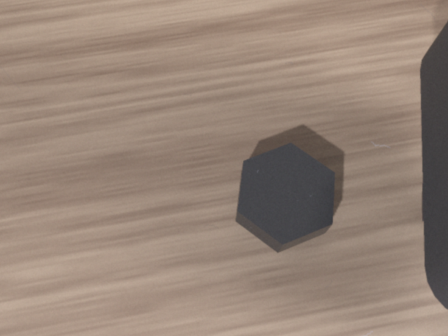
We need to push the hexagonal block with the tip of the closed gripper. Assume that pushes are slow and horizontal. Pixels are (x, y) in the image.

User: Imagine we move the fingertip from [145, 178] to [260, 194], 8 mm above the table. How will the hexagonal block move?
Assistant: It slides along with almost no turn.

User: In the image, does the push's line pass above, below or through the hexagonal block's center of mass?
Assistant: Through it

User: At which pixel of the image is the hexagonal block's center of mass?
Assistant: [284, 197]
